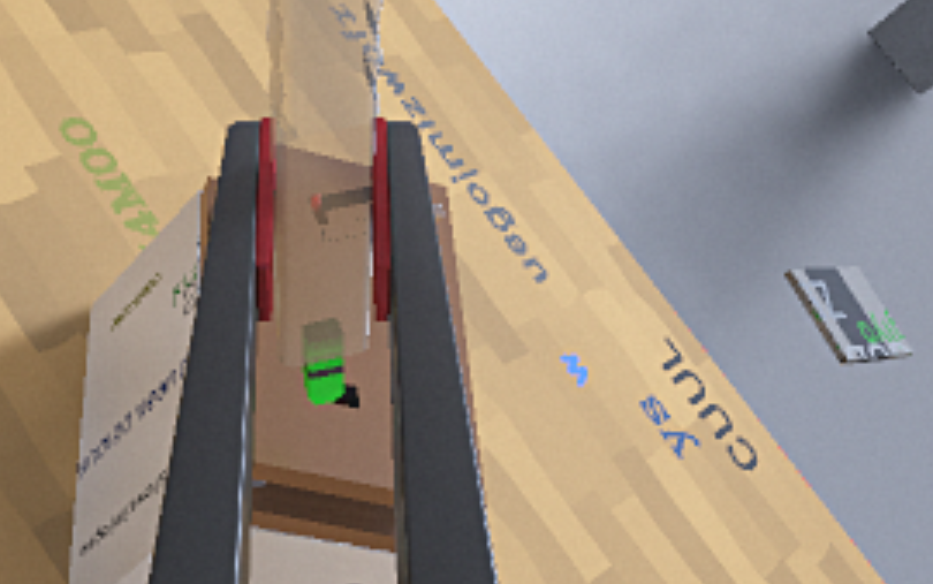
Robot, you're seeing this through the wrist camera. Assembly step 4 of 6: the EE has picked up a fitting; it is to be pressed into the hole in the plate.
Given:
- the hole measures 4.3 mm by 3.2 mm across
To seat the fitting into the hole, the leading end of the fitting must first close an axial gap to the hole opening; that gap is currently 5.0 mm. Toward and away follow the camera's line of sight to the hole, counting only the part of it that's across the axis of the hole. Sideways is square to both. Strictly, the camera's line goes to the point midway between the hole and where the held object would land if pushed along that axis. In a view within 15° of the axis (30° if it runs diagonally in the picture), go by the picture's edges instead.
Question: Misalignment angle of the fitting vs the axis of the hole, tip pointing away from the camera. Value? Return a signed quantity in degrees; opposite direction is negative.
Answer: +10
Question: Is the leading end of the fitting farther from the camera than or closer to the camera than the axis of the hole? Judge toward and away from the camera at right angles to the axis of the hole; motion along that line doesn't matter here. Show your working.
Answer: Tip at [323, 399], hole at [341, 394]
Gap along the axis ≈ 5.0 mm
Pushed straight in, it lands at [306, 425]
Its miss has a component of 44.8 px closer to the camera
Scale that way ≈ 6.51 px/mm
Offset = 44.8 / 6.51 = 6.9 mm
So: closer
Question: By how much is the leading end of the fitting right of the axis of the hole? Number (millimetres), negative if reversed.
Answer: -1.4
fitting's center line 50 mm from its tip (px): [323, 54]
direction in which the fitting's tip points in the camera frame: [0.00, 0.71, 0.70]
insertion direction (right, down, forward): [-0.36, 0.67, 0.65]
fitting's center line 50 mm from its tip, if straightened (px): [522, 78]
